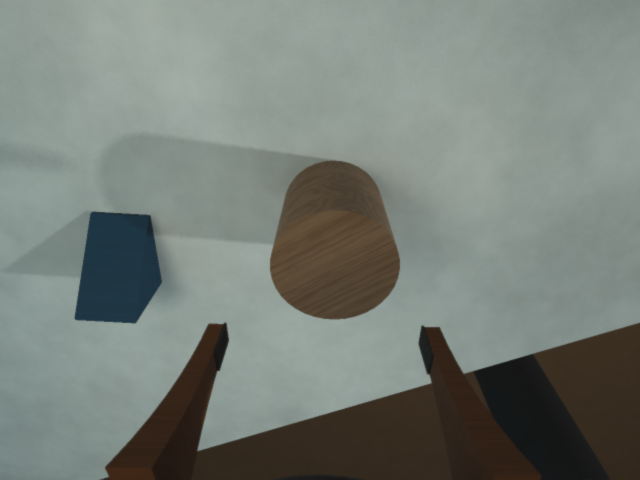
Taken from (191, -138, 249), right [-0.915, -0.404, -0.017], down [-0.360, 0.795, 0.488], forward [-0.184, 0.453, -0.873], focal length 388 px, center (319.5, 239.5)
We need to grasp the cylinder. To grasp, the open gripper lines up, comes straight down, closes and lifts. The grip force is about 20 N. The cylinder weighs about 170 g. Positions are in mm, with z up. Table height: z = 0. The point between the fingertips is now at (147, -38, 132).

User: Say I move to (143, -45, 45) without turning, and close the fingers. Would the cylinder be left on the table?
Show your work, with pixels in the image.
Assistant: Open fingertips: (271, 224) and (401, 225)
Their height above the table: 45 mm
Way in: clear.
The fingers overlap it by 33 mm from their tips.
Width at the pads: 67 mm
Once gripped, the pads press on it about 10° from head-on.
Weight: about 170 g
Center of mass: (333, 234), 10 mm horizontally from the middle of where it's gripped
The pads can hold that.
Answer: No.

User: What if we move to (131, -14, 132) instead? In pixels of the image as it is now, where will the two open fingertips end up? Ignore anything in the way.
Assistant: (248, 380) and (424, 383)

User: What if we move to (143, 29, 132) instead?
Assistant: (196, 429) and (355, 432)

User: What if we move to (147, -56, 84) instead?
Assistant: (260, 238) and (418, 239)

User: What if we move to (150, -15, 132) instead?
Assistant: (206, 366) and (386, 369)
